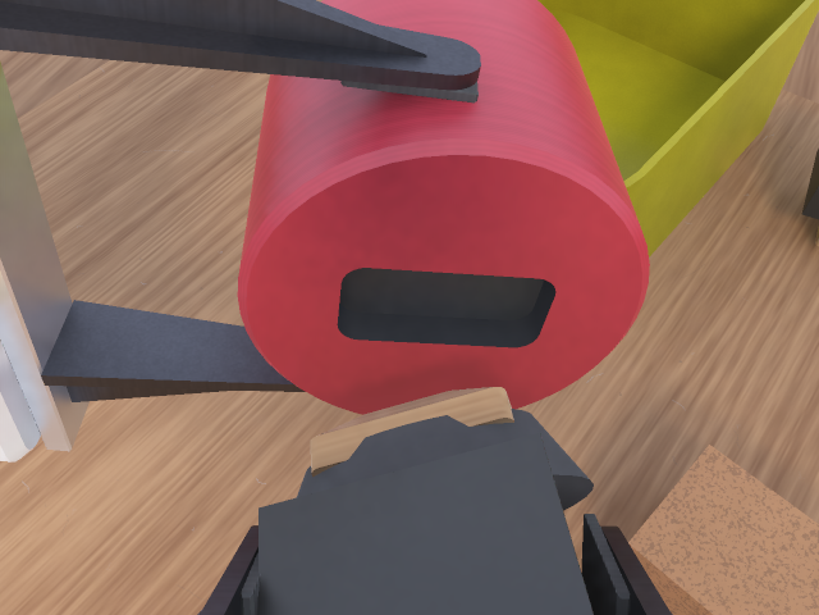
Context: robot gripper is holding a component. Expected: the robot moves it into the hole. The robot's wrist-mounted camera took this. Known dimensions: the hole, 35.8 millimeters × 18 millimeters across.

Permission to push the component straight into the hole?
No. Tilt the component's tail end 5 degrees left, pivoting on its tip. Turn it 24 degrees clockwise, as seen from its tail end. Move the component 7 mm right and 6 mm towards the camera. Then push it straight in.
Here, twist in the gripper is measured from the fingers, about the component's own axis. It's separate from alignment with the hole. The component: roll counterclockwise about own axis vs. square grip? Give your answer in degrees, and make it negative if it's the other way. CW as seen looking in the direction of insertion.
15
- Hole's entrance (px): [445, 310]
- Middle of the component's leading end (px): [412, 413]
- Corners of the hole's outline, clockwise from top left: [342, 266], [561, 280], [533, 348], [336, 338]
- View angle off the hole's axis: 49 degrees
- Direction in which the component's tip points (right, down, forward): [-0.13, -0.73, 0.67]
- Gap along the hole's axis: 16 mm
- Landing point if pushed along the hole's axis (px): [408, 336]
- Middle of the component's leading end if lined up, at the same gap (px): [452, 388]
